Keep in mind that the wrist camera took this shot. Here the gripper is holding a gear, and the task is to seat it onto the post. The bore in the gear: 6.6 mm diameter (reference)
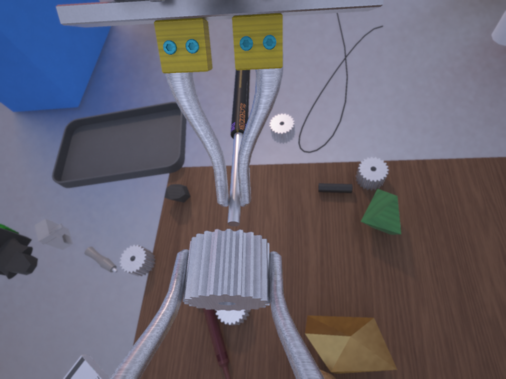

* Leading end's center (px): (230, 244)
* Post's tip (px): (233, 223)
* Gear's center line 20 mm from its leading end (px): (227, 294)
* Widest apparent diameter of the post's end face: 12 px
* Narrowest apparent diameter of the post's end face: 5 px
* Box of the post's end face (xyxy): [227, 221, 239, 226]
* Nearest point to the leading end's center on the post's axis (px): (232, 248)
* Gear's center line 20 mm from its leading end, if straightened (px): (226, 294)
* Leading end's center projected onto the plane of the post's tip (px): (231, 220)
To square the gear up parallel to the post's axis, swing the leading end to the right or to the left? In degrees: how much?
Right, 0.6°
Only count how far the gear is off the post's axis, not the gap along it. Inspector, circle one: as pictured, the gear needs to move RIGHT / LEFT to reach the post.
Right
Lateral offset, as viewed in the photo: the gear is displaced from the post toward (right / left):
Left
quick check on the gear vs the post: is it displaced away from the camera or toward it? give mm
toward the camera, 4.0 mm
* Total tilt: 0.6°
